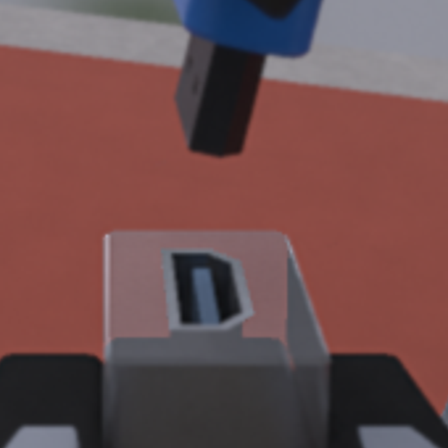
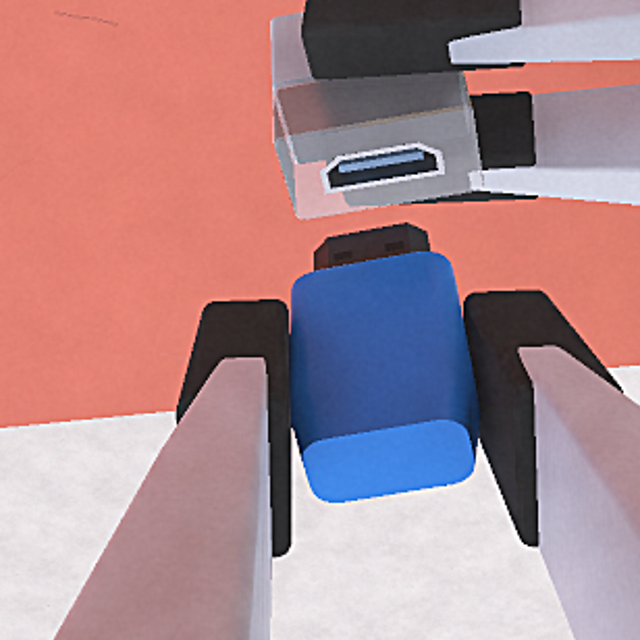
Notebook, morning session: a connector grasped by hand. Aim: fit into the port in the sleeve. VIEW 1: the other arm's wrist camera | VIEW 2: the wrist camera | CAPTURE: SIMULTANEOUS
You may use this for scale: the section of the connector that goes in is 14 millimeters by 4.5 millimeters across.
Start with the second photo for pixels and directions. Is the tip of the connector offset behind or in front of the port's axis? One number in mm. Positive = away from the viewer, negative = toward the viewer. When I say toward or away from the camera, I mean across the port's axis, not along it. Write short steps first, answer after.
The second photo: tip at (370, 243), port at (381, 166)
The first photo: tip at (207, 130), port at (205, 287)
Let g be the gap along the axis, d the offset away from the second photo's camera, and s the offset to the right in the second photo
s ≈ -2.5 mm
In the second photo it looks 8.9 mm out along the axis: 0.73 g + 0.68 d + 0.01 s = 8.9
In the first photo it looks -0.1 mm across the axis (right is positive): -1.0 d = -0.1
Solving: g = 12.1 mm, d = 0.1 mm
Answer: 0.1

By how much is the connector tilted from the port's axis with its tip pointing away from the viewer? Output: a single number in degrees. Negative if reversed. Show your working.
Tip at (370, 243)
30 mm back along its center line: (386, 437)
If it were straight, that would be at (398, 480)
The difference has a component of 36.7 px toward the viewer
At about 5.41 px/mm, that's 36.7 / 5.41 = 6.8 mm
Its tail end leans asin(6.8 / 30) = 13° that way, so its tip points away from the viewer
Answer: 13

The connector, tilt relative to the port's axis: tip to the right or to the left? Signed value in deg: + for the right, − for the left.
1

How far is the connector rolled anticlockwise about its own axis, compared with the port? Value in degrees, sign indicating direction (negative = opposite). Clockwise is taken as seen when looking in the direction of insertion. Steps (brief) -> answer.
Across its tip, its midline runs from (314, 253) to (427, 232)
Matched to the port, that would run from (314, 252) to (427, 234)
So it's rolled about 2° anticlockwise
Answer: 2

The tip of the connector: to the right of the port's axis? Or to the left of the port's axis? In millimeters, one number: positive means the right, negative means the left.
-2.5

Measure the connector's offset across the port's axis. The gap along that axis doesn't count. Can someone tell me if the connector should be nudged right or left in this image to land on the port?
It should be nudged right.
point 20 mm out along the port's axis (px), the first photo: (208, 43)
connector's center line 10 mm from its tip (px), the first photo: (237, 12)
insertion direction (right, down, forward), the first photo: [0.00, 0.99, 0.16]
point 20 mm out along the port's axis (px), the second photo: (398, 293)
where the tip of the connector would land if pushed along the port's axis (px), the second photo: (362, 169)
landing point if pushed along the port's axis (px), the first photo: (205, 274)
